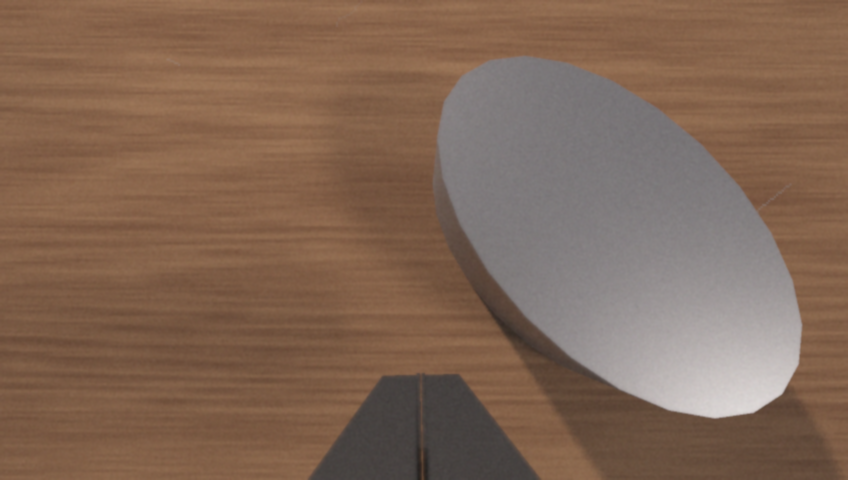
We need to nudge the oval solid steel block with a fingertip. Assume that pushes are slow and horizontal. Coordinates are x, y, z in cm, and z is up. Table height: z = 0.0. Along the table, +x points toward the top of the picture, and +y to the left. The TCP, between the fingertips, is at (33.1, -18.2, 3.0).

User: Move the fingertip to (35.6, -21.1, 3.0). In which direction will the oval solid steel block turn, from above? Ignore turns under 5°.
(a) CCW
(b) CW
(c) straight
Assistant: c

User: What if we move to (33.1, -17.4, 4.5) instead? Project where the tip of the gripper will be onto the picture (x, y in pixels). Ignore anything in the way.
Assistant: (369, 405)

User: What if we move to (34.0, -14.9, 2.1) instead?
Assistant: (262, 338)
